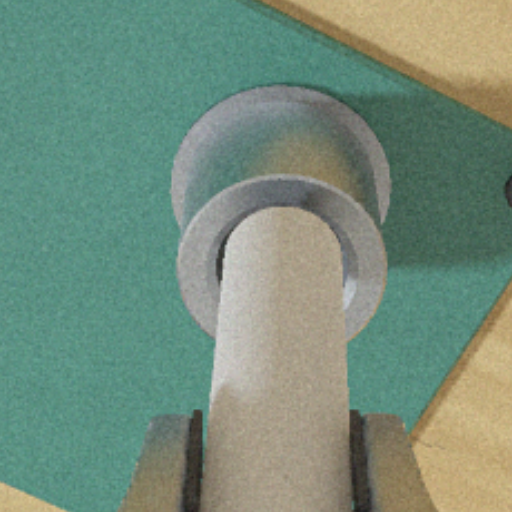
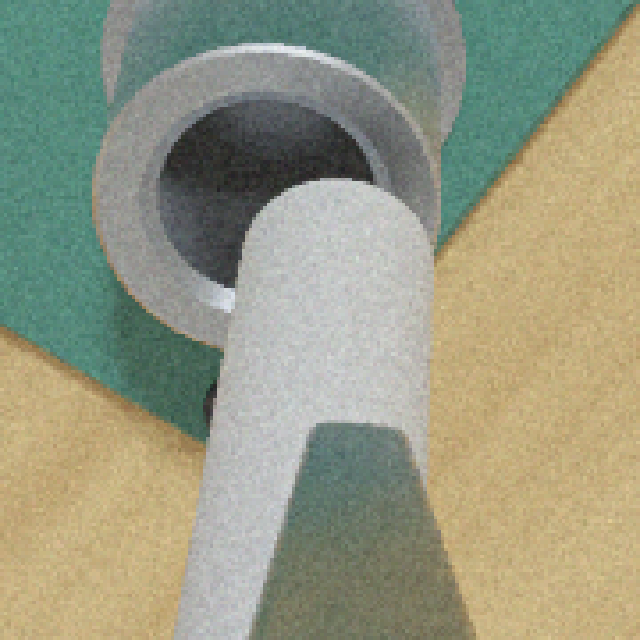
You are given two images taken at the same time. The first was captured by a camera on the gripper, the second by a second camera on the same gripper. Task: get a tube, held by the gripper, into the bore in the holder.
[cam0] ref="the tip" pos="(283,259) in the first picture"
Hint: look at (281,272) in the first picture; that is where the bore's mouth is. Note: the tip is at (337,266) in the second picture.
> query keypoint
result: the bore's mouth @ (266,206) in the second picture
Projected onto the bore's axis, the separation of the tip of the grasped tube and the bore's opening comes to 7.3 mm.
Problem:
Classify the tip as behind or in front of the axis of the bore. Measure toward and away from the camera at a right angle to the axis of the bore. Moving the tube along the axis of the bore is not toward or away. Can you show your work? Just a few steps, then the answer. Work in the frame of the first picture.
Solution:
The first picture: tip at (283,259), bore at (281,272)
The second picture: tip at (337,266), bore at (266,206)
Let g be the gap along the axis, d the offset away from the first picture's camera, and s the offset to the right in the first picture
s ≈ 0.2 mm
In the first picture it looks -1.4 mm out along the axis: 0.44 g + 0.9 d = -1.4
In the second picture it looks 5.1 mm across the axis (right is positive): -1.0 d + 0.02 s = 5.1
Solving: g = 7.2 mm, d = -5.1 mm
=> in front

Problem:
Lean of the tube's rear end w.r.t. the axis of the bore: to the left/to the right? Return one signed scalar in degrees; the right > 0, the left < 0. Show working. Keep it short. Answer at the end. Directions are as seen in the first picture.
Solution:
Tip at (283,259)
30 mm back along its center line: (279,405)
If it were straight, that would be at (285,400)
The difference has a component of 6.8 px to the left
At about 10.82 px/mm, that's 6.8 / 10.82 = 0.6 mm
Its rear end leans asin(0.6 / 30) = 1° that way, so its tip points to the right
=> -1

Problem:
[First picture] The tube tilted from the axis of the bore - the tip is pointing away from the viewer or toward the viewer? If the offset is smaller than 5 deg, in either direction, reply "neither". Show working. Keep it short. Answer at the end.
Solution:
If it were straight, the tube would be seen about 26° from end-on
It's seen about 27° from end-on
Its rear end leans 27 - 26 = 1° away from the viewer, so its tip points toward the viewer
=> neither
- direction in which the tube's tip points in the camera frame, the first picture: [0.05, -0.41, 0.91]
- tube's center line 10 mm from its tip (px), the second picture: (330,338)
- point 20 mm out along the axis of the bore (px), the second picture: (249,353)
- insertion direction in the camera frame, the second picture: [-0.01, -0.43, 0.90]
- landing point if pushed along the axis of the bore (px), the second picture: (340,216)
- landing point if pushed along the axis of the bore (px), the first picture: (282,231)

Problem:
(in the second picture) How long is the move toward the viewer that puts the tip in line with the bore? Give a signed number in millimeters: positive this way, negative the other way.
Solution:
0.2
